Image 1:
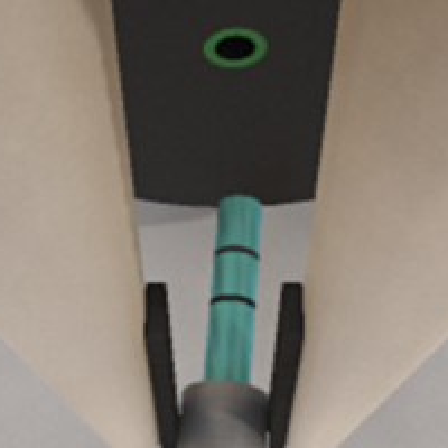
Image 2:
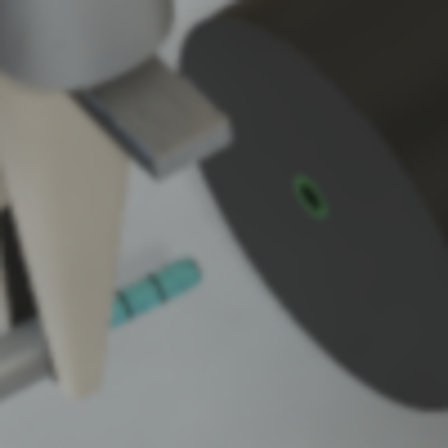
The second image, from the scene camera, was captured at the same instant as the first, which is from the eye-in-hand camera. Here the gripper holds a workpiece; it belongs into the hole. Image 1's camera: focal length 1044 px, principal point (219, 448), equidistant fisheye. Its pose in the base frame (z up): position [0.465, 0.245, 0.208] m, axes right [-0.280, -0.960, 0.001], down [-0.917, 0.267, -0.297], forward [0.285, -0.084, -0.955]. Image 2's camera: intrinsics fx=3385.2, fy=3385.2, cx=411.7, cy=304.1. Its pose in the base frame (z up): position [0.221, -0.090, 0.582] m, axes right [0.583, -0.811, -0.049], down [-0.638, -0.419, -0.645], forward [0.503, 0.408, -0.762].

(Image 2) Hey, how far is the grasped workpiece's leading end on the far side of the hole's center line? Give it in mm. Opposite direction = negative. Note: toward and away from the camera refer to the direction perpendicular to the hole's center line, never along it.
0
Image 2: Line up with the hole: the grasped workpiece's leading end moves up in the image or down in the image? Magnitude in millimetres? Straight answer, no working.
Down, 1 mm
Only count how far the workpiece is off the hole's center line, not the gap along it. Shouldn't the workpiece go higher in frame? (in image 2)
No
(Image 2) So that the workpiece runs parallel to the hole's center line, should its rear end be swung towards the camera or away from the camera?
Towards
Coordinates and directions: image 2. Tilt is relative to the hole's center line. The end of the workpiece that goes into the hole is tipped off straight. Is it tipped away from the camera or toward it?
toward
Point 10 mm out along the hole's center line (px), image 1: (239, 98)
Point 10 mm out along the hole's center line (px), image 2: (272, 222)
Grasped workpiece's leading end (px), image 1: (240, 202)
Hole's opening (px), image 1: (235, 48)
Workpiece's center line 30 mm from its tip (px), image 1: (225, 396)
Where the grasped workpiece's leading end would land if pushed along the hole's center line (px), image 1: (228, 47)
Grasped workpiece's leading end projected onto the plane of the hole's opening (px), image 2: (307, 193)
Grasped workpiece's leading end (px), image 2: (196, 268)
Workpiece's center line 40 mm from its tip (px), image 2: (20, 358)
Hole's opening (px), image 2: (310, 197)
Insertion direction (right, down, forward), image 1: [-0.06, -0.95, 0.30]
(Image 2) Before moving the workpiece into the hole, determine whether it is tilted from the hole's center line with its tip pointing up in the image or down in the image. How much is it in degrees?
Down, 6°
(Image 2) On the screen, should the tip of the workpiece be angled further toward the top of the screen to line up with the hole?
Yes
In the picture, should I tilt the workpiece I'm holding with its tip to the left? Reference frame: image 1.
Yes
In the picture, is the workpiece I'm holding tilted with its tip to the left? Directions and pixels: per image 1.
No
